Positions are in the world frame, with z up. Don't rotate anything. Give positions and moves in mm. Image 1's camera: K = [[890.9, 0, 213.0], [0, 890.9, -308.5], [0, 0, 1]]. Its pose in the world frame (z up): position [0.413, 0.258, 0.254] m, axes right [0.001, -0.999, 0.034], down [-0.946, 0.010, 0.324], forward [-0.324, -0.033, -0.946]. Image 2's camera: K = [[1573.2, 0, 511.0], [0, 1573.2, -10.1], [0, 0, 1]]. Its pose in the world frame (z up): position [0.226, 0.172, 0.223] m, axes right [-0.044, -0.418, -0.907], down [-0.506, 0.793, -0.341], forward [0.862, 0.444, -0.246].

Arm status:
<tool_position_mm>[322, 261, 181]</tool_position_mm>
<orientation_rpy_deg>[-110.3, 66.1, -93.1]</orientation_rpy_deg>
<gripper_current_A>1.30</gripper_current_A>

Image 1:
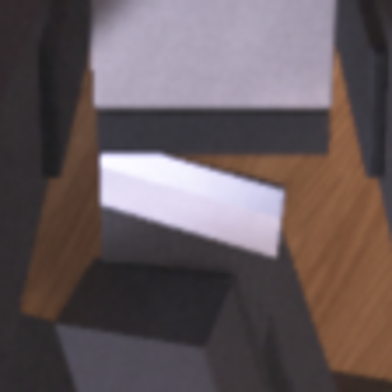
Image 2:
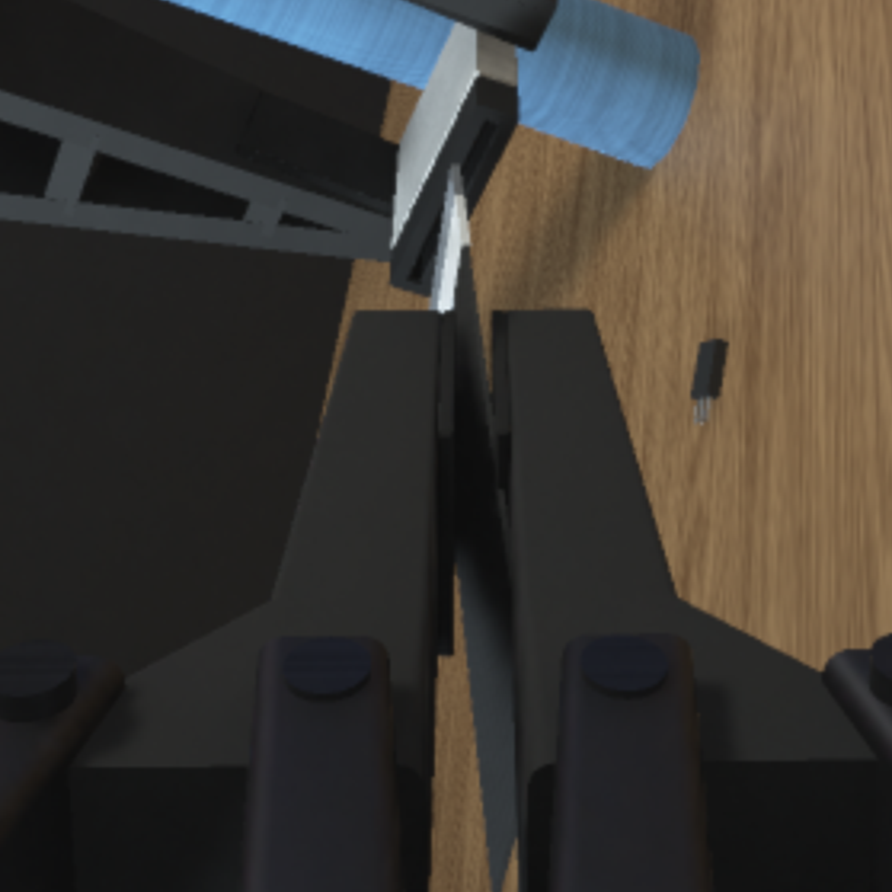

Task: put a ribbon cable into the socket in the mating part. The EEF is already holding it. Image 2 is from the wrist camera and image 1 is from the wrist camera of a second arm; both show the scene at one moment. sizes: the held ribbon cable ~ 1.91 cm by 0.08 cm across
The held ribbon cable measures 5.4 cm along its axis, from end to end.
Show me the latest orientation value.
[-110.3, 66.1, -93.1]
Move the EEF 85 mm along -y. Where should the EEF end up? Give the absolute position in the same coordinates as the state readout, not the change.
[322, 176, 181]
